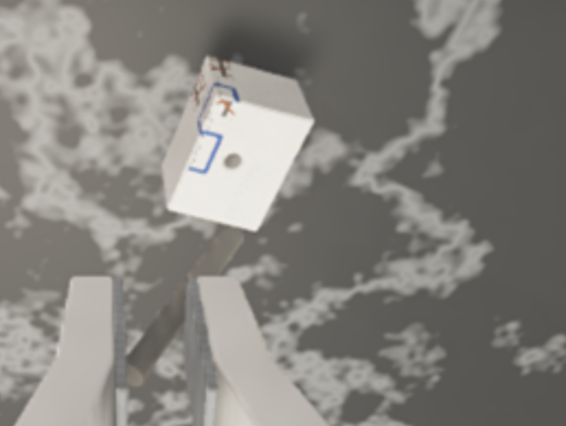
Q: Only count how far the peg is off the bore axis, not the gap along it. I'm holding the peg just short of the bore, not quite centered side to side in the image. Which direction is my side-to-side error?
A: Leftward.
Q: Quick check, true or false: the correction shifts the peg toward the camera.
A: False
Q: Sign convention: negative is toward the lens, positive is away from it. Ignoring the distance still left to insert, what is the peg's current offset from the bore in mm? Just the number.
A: -13
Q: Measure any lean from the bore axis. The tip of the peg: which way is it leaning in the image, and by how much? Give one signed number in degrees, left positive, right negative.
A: -29°
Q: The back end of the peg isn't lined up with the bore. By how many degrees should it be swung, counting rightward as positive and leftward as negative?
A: +29°
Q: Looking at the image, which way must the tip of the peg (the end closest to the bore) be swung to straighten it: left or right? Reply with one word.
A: left
